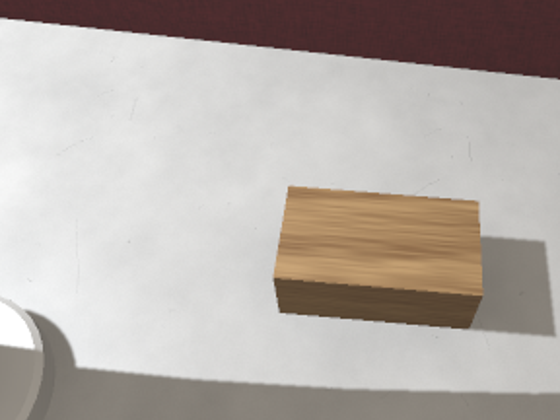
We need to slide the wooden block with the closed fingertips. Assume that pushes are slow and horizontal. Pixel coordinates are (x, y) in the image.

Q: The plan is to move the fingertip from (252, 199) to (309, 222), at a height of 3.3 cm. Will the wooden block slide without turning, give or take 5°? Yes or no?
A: Yes
